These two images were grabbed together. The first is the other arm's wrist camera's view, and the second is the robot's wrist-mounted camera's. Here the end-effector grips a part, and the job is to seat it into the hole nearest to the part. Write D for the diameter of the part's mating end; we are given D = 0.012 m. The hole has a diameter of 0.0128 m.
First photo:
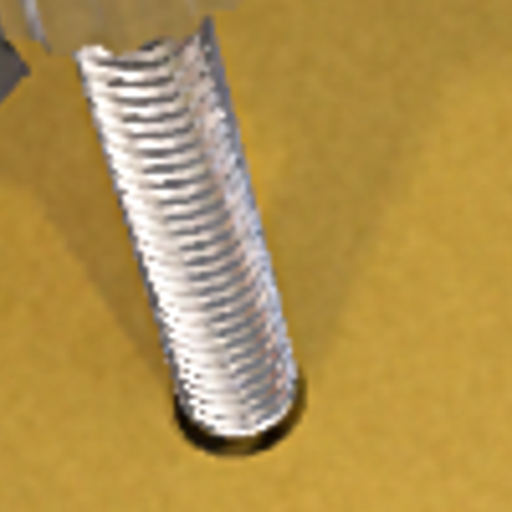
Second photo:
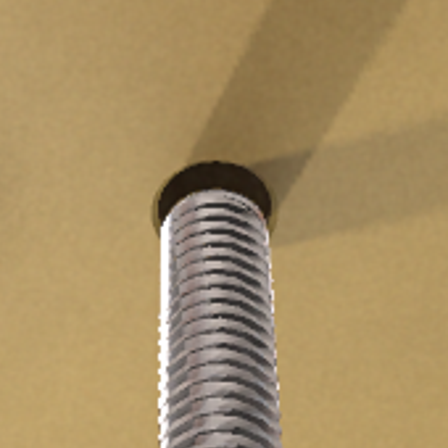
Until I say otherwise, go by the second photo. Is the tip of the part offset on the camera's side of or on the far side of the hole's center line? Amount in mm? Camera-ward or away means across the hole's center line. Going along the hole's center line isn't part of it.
1 mm to the far side

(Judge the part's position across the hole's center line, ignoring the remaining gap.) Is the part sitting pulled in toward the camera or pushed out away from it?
Pushed out away from the camera, 1 mm.

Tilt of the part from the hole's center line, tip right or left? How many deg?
0°

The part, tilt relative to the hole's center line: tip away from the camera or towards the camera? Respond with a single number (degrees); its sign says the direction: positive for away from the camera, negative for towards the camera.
0
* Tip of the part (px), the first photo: [239, 389]
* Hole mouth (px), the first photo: [236, 397]
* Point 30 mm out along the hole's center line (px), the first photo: [187, 217]
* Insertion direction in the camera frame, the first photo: [0.00, 0.45, 0.89]
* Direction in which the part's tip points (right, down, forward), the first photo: [0.00, 0.45, 0.89]
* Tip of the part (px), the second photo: [214, 229]
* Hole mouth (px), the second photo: [214, 213]
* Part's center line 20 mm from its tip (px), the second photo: [218, 350]
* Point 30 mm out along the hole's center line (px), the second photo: [219, 398]
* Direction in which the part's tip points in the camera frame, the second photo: [0.01, -0.73, 0.68]
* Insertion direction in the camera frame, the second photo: [0.01, -0.73, 0.68]
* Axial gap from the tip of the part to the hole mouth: 2 mm
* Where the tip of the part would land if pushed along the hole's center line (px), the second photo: [214, 218]
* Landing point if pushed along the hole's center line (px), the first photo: [242, 401]
